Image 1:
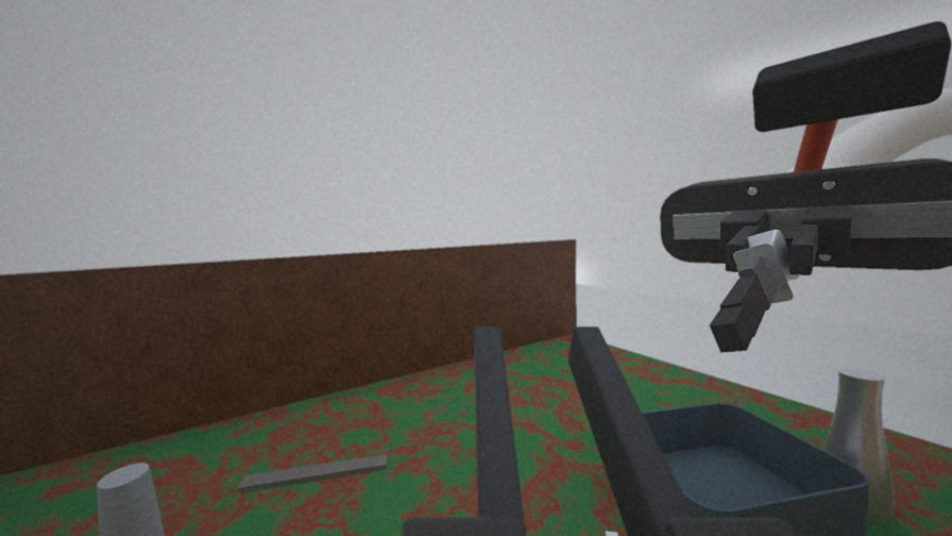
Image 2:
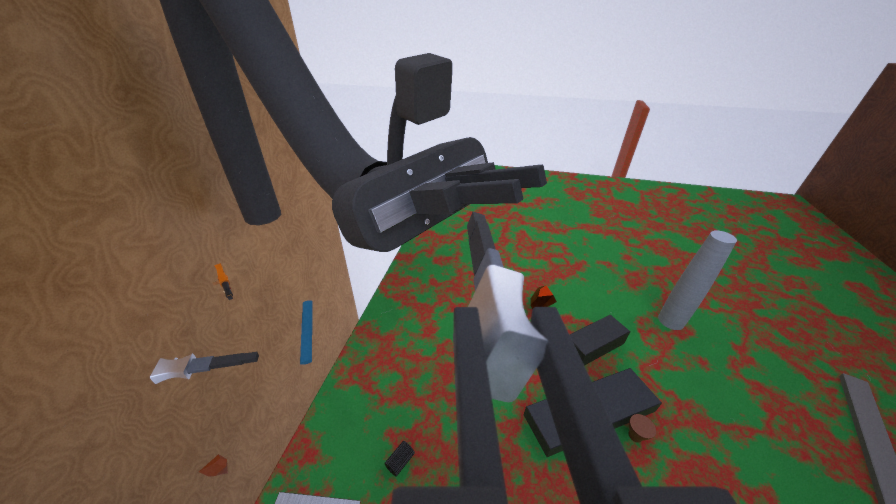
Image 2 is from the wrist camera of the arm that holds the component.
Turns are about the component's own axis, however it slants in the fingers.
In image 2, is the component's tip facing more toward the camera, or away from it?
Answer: away
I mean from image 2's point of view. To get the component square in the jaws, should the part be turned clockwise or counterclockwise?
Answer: counterclockwise
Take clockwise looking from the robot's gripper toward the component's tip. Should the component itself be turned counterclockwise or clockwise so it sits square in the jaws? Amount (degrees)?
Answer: counterclockwise, 19°
